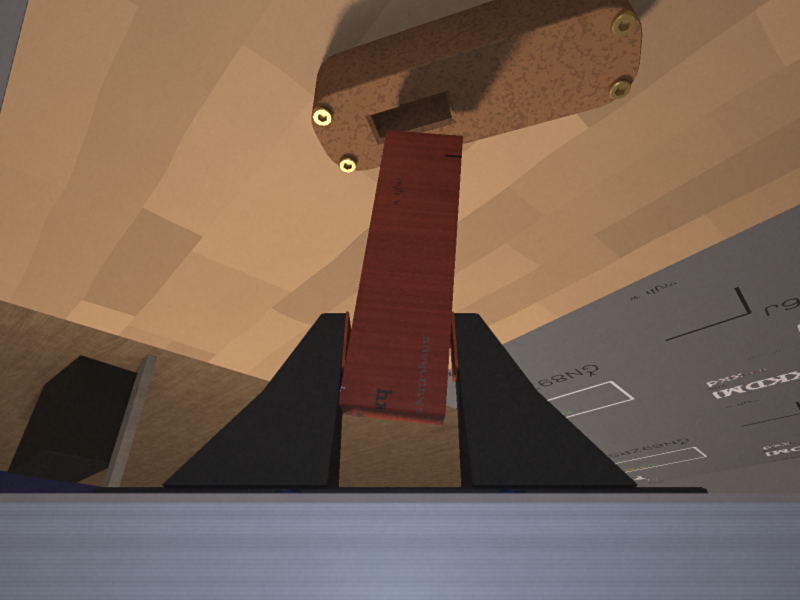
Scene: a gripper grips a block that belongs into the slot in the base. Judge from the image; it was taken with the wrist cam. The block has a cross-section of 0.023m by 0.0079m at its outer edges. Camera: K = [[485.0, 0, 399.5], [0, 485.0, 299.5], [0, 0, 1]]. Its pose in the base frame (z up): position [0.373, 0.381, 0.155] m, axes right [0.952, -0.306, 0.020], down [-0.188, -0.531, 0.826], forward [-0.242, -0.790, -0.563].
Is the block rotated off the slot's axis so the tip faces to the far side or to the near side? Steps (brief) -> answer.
Tip at (424, 142)
50 mm back along its center line: (407, 279)
If it were straight, that would be at (433, 272)
The difference has a component of 7.5 px to the far side
At about 2.39 px/mm, that's 7.5 / 2.39 = 3.1 mm
Its tail end leans asin(3.1 / 50) = 4° that way, so its tip points to the near side
=> near side
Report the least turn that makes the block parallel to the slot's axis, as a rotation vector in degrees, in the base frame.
[-2, 8, 0]
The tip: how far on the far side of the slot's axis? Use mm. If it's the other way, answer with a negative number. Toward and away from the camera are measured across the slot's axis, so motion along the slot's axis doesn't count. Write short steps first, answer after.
Tip at (424, 142), slot at (411, 119)
Gap along the axis ≈ 9.5 mm
Pushed straight in, it lands at (422, 123)
Its miss has a component of 5.2 px to the far side
Scale that way ≈ 2.74 px/mm
Offset = 5.2 / 2.74 = 1.9 mm
=> 1.9
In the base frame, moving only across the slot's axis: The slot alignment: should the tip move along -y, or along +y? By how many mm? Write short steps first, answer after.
Move right ≈ -3.4 mm, along [0.97, -0.22, 0.00]
Move to the far side ≈ -1.9 mm, along [-0.22, -0.97, 0.00]
y: -3.4 × -0.22 + -1.9 × -0.97 = 2.6 mm
=> +y, 2.6 mm
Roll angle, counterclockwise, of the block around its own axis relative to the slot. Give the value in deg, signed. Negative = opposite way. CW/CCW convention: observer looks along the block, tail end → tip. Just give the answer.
-18
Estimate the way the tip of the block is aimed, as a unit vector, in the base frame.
[0.14, 0.03, -0.99]
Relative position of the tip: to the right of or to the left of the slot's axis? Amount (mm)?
right, 3.4 mm
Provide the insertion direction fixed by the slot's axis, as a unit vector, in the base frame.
[0.00, 0.00, -1.00]
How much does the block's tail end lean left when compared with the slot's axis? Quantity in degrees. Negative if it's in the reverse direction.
8
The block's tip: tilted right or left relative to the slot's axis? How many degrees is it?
right, 8°
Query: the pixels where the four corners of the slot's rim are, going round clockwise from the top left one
(370, 117), (445, 95), (452, 120), (380, 140)
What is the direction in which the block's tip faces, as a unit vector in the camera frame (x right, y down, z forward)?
[0.11, -0.86, 0.50]
